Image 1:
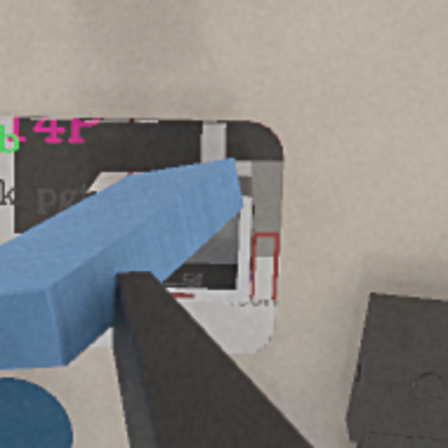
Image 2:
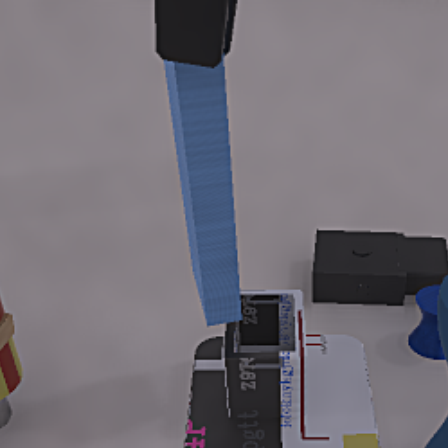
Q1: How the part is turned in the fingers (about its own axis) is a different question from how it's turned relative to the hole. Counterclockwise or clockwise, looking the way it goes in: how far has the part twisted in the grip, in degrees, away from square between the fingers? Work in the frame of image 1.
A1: counterclockwise, 14 degrees
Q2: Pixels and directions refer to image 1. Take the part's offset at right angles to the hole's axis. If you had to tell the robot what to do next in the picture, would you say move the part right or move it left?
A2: I'd say move it left.
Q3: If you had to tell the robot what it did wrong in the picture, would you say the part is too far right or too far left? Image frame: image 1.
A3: I'd say it's too far right.
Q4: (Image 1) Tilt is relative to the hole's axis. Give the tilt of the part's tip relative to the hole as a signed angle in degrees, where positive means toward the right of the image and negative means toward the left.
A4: +14°
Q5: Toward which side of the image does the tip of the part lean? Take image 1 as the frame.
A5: Right
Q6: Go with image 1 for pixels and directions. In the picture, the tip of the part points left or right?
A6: right
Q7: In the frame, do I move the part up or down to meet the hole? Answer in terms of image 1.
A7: down
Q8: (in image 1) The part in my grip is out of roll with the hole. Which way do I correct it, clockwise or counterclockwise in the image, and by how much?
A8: Clockwise, by 13°.
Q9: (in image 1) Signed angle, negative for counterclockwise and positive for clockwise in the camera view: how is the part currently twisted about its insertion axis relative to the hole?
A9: -13°
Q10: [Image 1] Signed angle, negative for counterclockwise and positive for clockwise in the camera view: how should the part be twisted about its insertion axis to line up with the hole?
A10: 13°
